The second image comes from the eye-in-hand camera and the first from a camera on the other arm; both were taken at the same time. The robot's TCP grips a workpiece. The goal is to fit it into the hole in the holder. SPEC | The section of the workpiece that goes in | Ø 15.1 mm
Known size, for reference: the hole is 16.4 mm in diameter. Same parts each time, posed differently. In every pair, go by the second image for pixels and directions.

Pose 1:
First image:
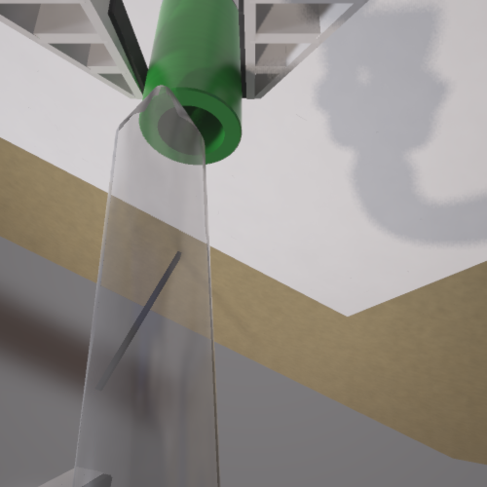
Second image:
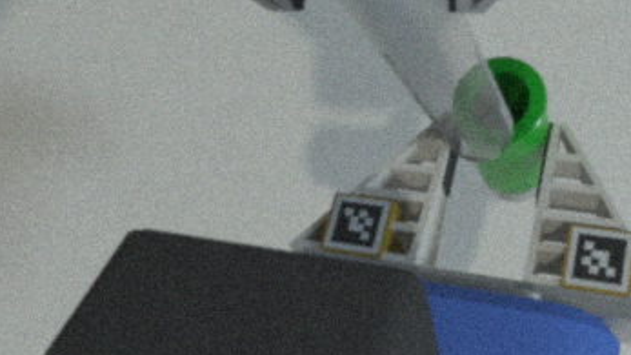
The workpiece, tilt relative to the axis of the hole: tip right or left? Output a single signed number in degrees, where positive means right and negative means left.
5
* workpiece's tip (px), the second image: [493, 151]
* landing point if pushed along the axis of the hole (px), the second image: [496, 161]

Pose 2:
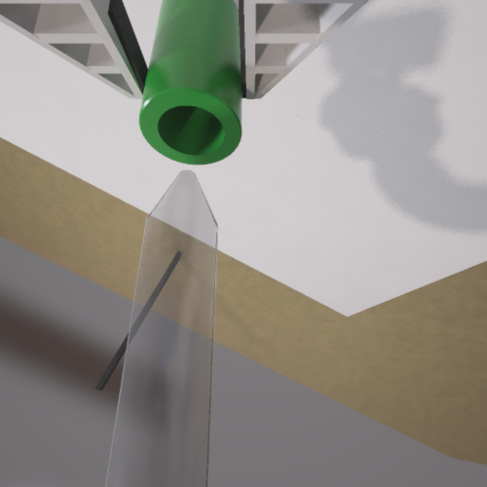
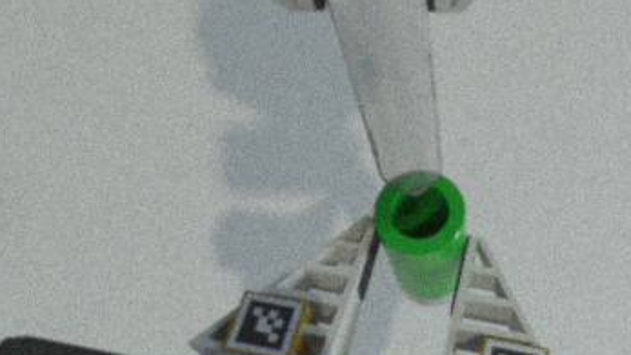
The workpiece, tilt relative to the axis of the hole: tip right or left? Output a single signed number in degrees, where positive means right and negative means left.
0
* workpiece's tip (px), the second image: [415, 189]
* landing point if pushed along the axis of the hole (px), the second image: [419, 211]

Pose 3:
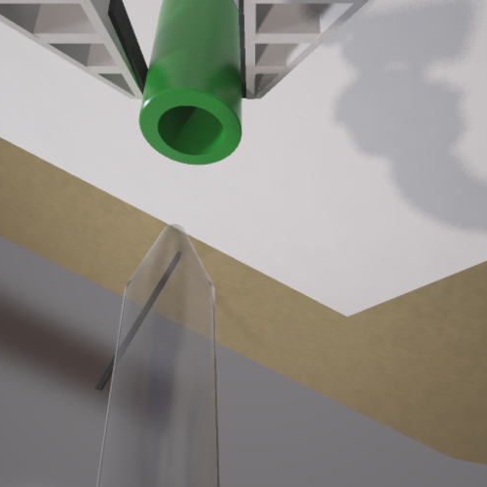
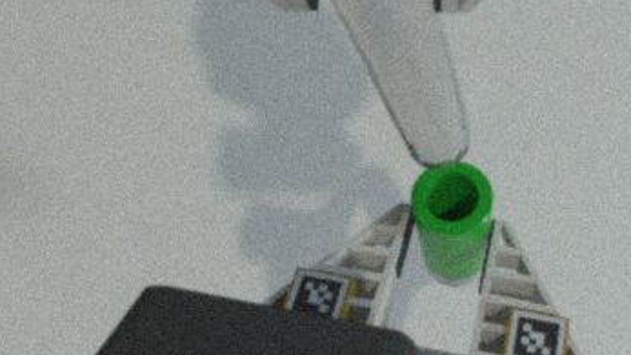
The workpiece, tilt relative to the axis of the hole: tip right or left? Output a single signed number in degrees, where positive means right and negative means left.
6
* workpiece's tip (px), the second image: [446, 161]
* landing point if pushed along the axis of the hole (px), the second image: [450, 210]

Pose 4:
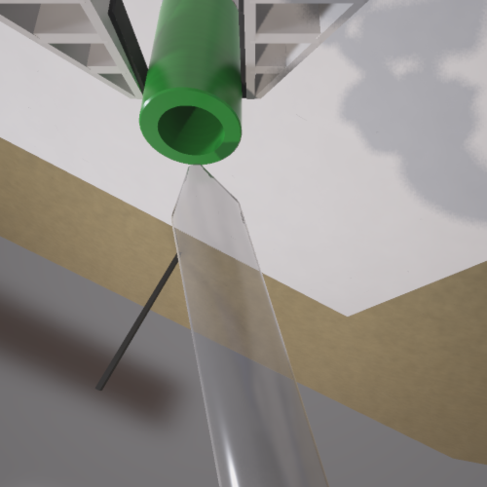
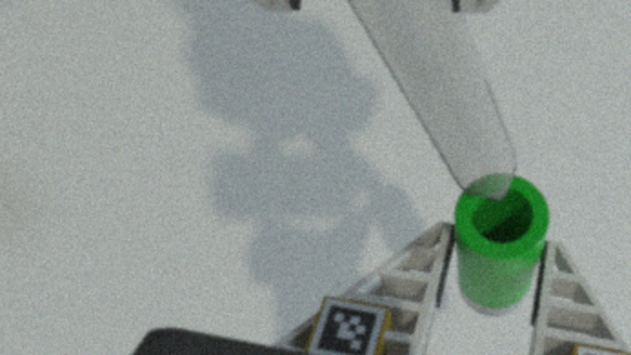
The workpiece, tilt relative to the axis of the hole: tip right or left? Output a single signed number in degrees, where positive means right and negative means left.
15
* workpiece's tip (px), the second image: [497, 192]
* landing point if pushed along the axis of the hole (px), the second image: [495, 213]
